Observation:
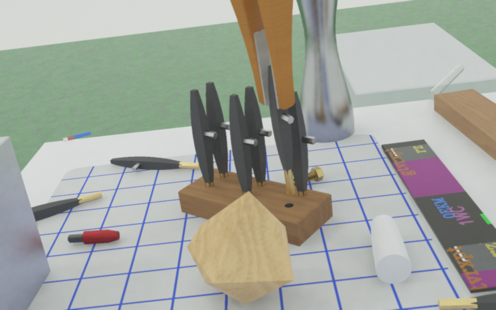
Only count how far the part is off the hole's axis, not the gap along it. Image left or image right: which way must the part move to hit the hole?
Image left

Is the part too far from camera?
Yes

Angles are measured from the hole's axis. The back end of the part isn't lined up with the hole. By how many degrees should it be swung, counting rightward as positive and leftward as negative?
+2°

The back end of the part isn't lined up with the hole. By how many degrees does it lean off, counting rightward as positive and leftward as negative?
-2°

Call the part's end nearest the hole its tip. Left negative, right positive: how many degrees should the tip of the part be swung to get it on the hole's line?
-2°

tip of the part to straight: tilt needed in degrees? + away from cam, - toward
-3°

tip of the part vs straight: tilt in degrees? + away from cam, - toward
+3°
